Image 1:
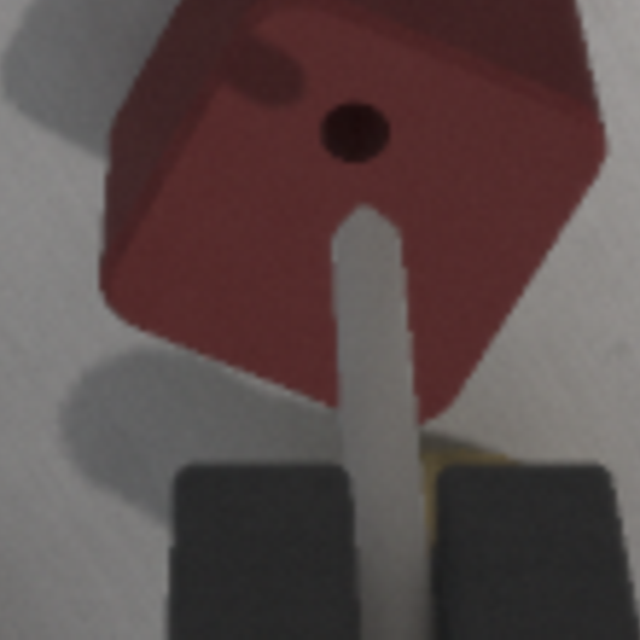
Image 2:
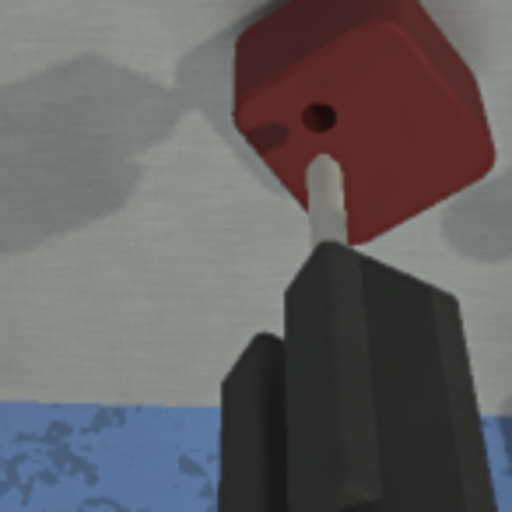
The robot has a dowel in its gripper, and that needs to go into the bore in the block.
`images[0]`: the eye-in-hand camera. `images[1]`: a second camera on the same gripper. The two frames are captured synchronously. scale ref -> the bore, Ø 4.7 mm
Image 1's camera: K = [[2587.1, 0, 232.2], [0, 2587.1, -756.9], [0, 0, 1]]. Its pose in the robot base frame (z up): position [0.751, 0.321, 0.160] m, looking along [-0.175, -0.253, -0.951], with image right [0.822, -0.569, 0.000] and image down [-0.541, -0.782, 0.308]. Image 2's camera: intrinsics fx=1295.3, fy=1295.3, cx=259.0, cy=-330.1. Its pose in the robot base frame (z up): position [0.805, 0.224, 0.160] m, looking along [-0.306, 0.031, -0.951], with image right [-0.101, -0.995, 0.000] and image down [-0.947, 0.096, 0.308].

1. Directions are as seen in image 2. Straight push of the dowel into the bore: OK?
Yes. It's lined up and straight, so guide it straight in.
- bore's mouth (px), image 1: [354, 132]
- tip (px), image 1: [364, 216]
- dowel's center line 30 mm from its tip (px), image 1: [392, 602]
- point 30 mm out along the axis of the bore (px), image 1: [379, 479]
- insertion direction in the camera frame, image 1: [0.00, -0.31, 0.95]
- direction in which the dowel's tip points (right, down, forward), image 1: [0.00, -0.31, 0.95]
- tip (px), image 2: [322, 158]
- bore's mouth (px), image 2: [319, 117]
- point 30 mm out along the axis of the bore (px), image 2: [331, 291]
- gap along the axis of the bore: 8.3 mm
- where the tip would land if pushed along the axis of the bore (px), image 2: [320, 116]
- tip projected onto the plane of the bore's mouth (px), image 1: [358, 132]
